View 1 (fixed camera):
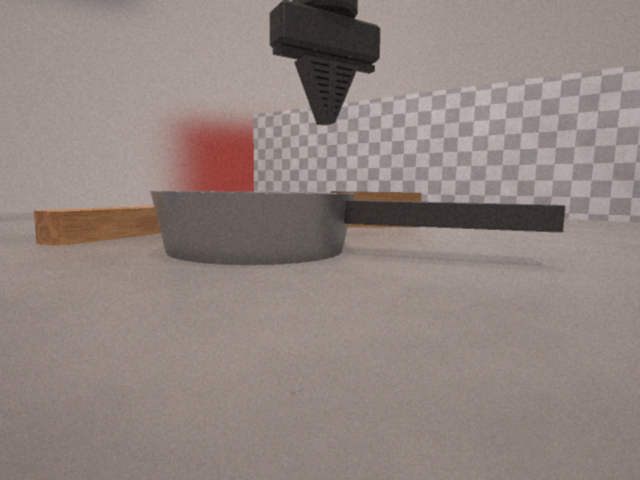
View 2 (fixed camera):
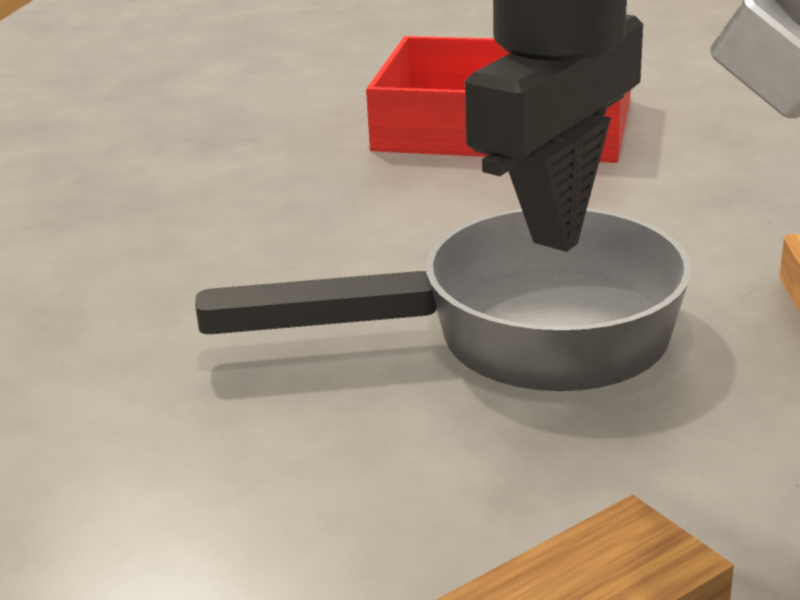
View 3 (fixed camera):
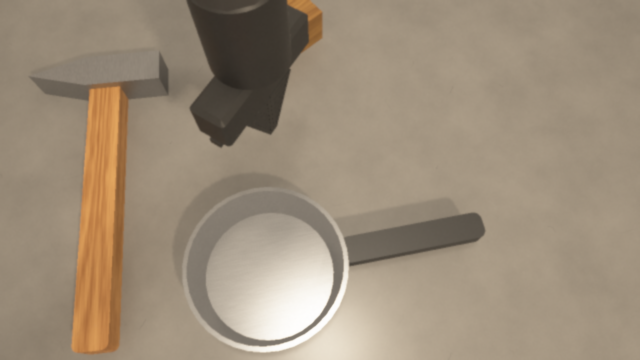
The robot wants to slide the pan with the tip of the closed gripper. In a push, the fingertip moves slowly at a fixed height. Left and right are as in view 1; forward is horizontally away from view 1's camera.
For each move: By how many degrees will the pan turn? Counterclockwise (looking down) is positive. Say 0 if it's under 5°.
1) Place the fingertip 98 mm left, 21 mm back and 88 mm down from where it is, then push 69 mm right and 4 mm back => -34
